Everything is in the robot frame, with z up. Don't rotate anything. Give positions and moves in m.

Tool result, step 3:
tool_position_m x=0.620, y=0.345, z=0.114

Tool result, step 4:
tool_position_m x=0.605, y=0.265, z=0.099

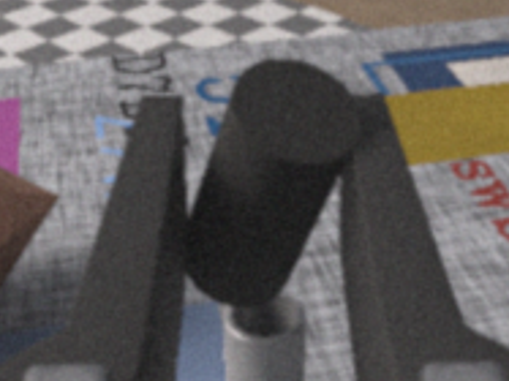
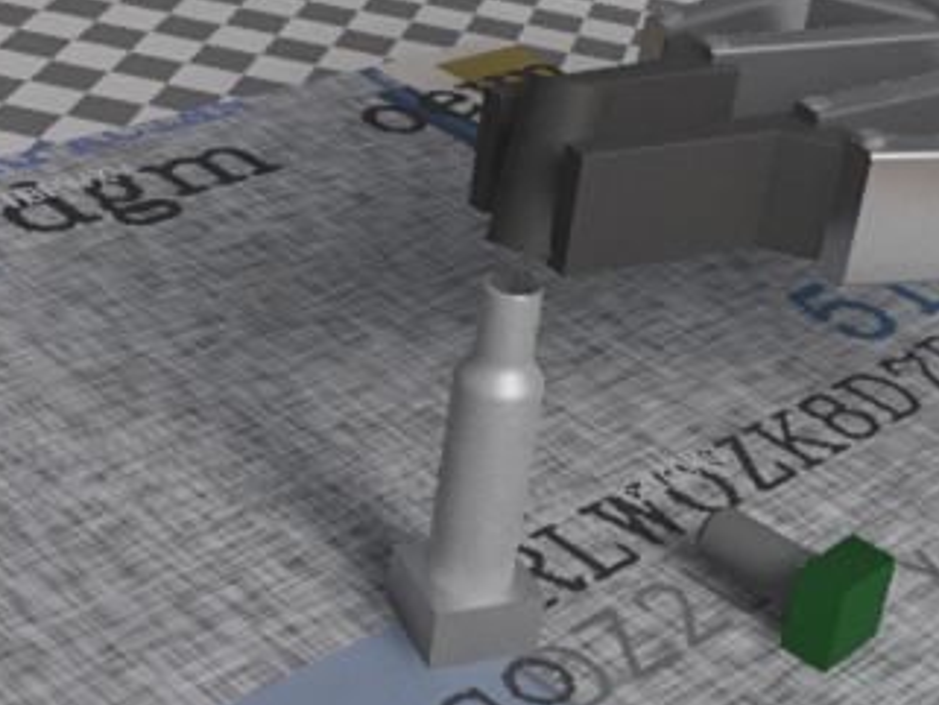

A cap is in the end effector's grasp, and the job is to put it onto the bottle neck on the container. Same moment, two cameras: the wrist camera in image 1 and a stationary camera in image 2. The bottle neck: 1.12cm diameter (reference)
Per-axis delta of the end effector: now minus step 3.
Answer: x=-0.015, y=-0.080, z=-0.015
